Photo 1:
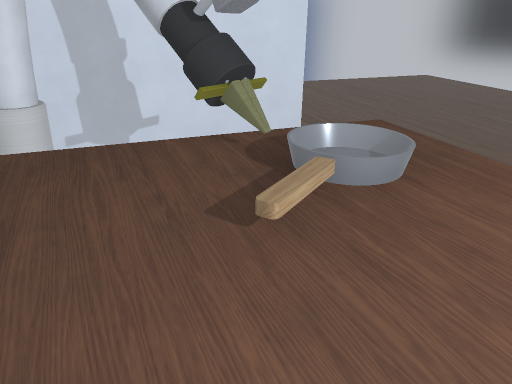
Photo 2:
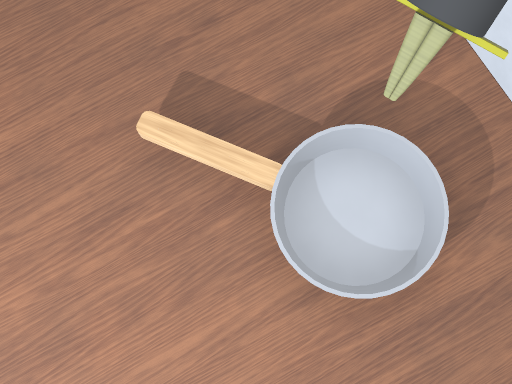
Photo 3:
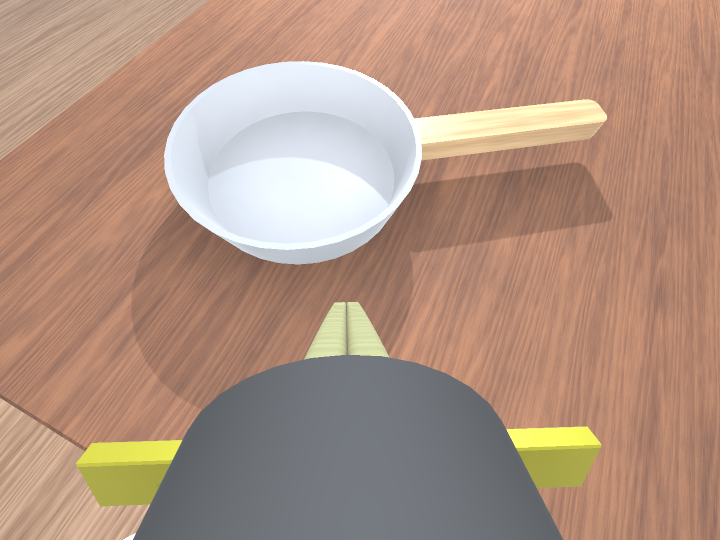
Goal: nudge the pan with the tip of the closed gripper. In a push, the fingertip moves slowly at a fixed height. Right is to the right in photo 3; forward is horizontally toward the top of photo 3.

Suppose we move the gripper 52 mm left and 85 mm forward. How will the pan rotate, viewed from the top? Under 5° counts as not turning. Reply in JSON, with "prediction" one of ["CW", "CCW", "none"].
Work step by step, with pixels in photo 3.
The push goes from (346, 305) to (259, 164).
In photo 3, it goes mostly up.
The center of mass is at (318, 165). Projected to the push's height, it's at (316, 145).
The push's line passes left of the center of mass.
Pushing up, left of the center of mass, turns it clockwise.
Answer: {"prediction": "CW"}

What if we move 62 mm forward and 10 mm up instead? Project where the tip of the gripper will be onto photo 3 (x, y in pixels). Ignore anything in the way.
(348, 185)

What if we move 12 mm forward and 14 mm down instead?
(346, 291)

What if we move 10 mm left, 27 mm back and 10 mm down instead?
(324, 367)

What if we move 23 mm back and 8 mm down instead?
(345, 359)
